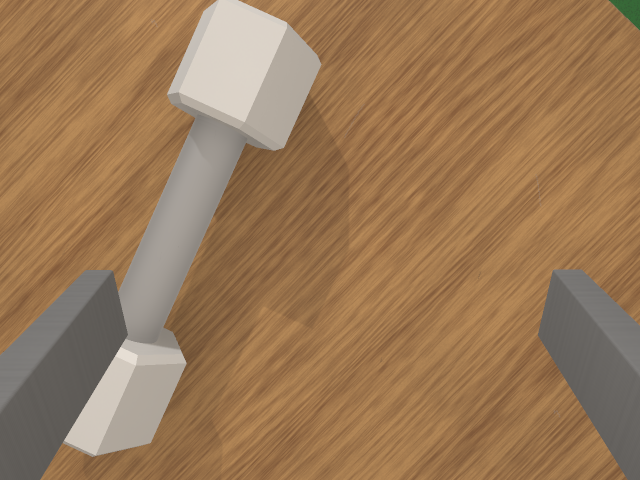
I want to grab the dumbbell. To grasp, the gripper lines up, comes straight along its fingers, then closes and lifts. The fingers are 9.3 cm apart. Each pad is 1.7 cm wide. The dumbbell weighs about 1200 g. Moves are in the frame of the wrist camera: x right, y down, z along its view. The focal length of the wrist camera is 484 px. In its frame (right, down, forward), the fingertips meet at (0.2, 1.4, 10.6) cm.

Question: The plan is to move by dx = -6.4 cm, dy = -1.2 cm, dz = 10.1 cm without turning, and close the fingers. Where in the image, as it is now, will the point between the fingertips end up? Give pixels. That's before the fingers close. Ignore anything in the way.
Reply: (175, 243)

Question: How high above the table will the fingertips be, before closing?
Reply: 3.4 cm

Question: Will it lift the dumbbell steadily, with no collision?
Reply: No.
